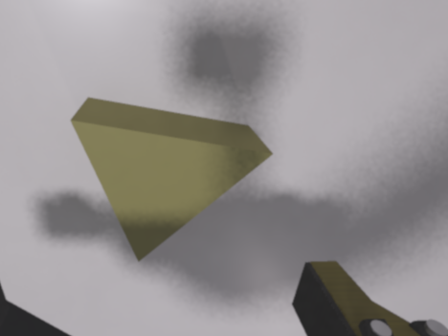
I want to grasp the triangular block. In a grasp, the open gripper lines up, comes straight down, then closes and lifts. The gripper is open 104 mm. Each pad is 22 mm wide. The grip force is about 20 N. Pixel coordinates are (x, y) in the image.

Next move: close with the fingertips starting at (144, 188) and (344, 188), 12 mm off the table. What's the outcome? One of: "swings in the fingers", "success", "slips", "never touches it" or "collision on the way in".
collision on the way in
